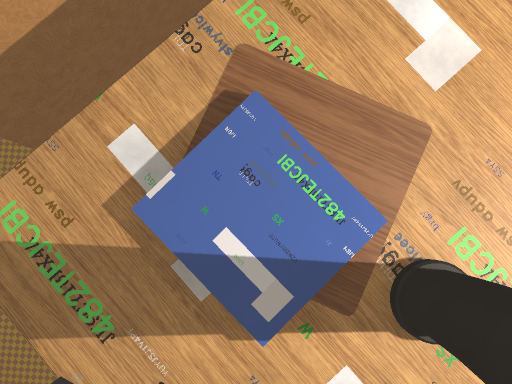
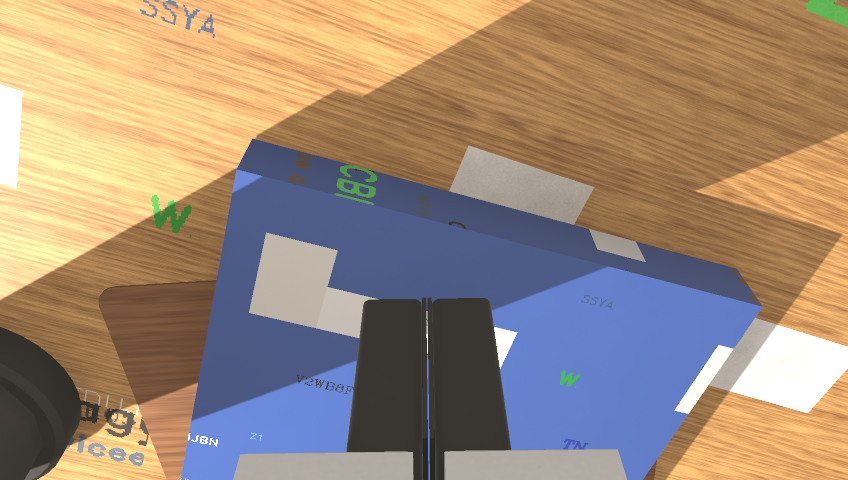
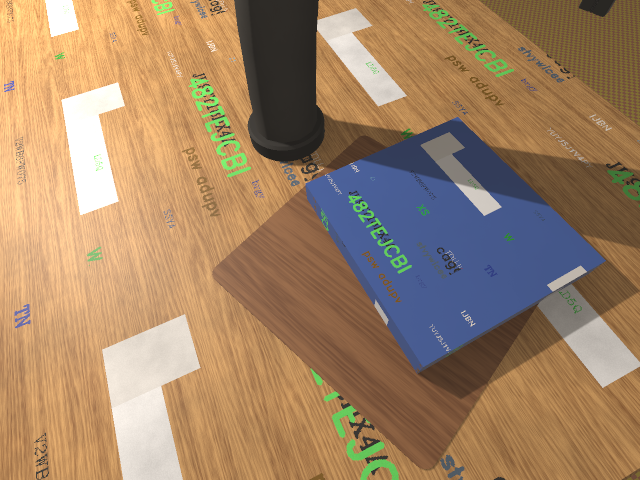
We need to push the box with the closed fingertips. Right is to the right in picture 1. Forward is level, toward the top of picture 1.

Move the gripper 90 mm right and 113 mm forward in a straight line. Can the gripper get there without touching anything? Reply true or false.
true
